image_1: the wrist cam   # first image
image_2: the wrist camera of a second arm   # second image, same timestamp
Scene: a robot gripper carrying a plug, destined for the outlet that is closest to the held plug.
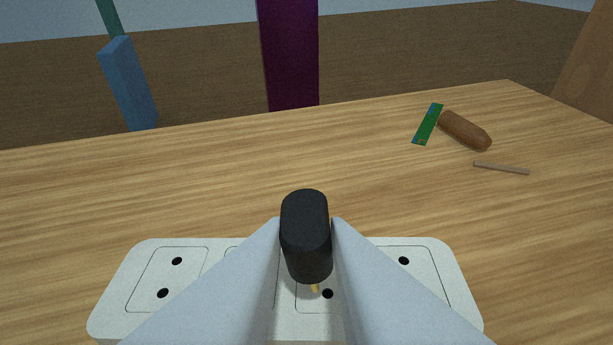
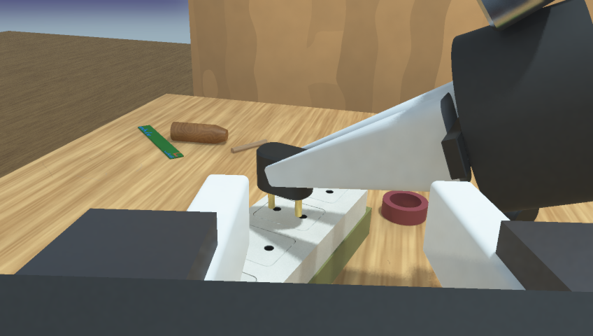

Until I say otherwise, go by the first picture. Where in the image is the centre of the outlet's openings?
[327, 276]
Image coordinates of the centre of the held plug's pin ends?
[314, 271]
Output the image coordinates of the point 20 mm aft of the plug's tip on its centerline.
[309, 247]
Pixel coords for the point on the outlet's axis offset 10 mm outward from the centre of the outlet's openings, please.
[327, 264]
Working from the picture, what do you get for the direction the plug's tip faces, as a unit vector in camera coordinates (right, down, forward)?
[0.13, 0.77, 0.62]
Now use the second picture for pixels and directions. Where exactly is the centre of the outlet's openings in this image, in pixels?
[289, 212]
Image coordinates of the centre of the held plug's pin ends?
[284, 211]
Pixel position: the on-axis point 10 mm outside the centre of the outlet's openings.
[290, 198]
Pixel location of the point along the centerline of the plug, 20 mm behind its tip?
[284, 184]
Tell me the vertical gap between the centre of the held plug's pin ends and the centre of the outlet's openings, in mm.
3.8
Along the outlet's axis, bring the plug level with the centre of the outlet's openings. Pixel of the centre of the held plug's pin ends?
[284, 216]
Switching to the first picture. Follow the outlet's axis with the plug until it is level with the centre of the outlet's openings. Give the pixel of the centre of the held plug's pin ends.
[314, 275]
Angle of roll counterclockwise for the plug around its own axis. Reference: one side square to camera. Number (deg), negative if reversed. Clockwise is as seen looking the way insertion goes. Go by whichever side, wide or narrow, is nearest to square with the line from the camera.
-8
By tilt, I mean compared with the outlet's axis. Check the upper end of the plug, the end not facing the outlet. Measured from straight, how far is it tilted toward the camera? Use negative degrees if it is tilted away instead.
2°
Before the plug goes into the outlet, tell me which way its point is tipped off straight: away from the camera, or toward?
Away
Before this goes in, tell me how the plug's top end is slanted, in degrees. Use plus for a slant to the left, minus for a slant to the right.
+5°
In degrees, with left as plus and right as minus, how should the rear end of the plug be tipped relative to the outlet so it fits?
-5°
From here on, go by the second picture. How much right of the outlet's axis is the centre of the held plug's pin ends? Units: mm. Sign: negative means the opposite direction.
-3.2
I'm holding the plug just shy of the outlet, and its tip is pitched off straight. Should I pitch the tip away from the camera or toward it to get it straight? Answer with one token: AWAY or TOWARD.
TOWARD
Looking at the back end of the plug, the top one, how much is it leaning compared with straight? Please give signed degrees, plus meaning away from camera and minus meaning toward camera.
-5°
